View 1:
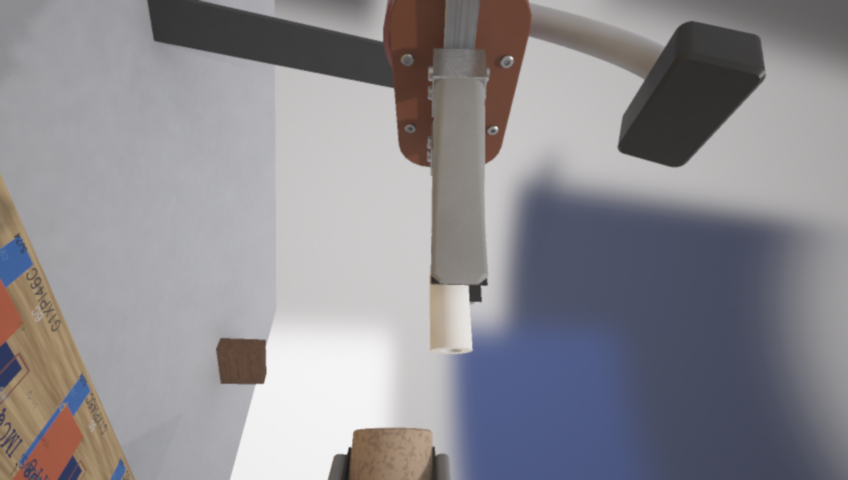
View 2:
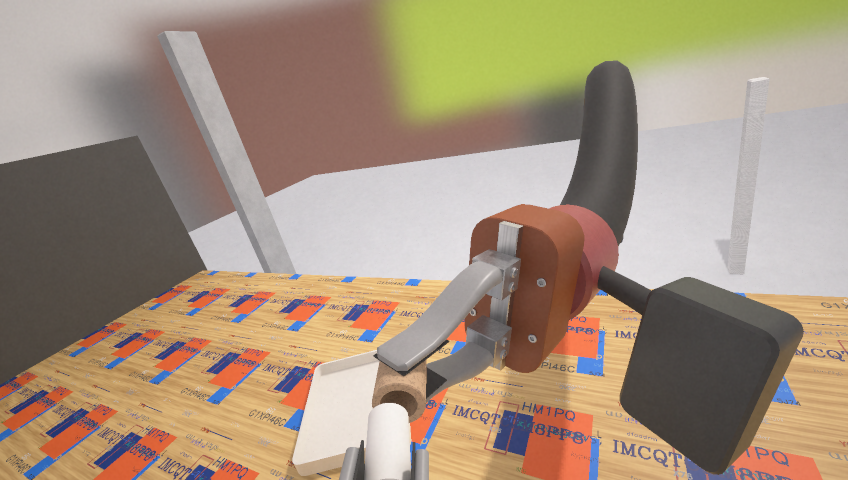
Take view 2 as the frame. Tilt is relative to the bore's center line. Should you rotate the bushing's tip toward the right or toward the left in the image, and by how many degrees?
Toward the right, 5.7°

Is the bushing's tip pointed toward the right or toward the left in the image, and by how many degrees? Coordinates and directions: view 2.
Toward the left, 5.7°

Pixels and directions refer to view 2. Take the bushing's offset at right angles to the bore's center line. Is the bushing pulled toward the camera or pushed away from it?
pulled

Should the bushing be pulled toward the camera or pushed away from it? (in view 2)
pushed

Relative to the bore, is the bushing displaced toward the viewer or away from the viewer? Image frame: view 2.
Toward the viewer

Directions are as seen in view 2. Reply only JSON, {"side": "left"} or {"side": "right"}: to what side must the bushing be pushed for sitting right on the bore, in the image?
{"side": "right"}

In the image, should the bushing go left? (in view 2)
No

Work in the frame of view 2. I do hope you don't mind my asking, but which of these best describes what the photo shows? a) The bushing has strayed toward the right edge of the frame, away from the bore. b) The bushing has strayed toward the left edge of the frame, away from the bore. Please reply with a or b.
b
